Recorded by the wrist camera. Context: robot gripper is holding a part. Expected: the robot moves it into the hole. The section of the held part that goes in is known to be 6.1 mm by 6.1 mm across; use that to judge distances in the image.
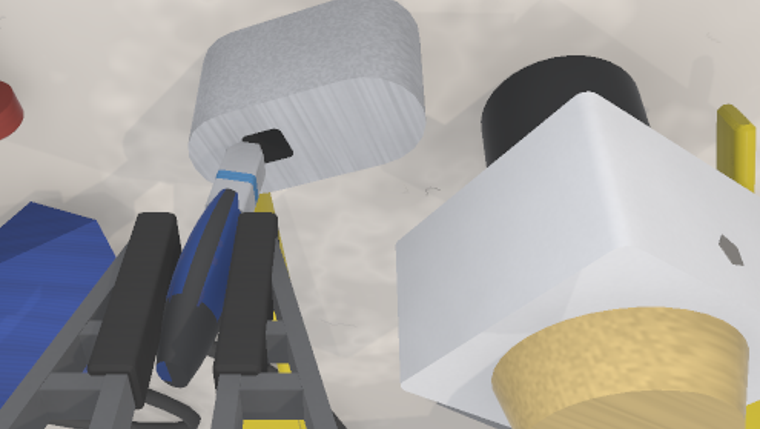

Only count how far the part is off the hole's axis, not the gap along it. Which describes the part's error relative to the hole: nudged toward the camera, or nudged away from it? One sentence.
It's nudged away from the camera.

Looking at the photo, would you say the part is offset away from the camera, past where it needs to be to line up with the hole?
Yes

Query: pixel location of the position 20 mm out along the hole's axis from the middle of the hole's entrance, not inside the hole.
(258, 243)

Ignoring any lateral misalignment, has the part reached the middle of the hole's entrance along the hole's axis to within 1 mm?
Yes

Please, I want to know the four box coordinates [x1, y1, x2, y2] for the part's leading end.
[239, 141, 261, 158]

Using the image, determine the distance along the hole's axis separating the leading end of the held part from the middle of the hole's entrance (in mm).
0.5 mm

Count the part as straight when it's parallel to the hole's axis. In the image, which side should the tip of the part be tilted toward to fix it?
Left

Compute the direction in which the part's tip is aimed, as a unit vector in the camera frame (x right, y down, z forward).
[0.18, -0.79, 0.59]

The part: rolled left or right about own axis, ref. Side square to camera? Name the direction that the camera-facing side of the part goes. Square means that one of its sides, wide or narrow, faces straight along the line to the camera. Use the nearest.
Left

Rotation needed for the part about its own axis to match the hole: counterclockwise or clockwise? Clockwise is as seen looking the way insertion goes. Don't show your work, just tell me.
Counterclockwise

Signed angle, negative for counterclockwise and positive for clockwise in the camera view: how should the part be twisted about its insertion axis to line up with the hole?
-21°

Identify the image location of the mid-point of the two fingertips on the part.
(210, 232)

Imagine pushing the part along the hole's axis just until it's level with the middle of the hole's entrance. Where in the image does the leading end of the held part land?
(250, 147)

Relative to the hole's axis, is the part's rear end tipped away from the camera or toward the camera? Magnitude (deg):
Away, 3°

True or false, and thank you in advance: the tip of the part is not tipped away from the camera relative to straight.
True

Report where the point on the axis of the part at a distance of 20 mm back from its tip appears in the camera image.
(216, 247)

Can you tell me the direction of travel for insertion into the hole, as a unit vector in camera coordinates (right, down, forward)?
[0.01, -0.78, 0.62]

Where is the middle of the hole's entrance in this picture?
(267, 146)

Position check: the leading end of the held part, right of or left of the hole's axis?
Left

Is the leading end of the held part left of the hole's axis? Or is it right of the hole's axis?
Left

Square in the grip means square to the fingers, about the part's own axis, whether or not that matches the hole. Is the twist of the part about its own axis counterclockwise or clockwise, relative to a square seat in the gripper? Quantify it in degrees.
0°

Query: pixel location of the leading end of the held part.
(250, 149)

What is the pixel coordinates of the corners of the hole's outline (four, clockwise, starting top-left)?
(239, 137), (278, 127), (295, 155), (257, 165)
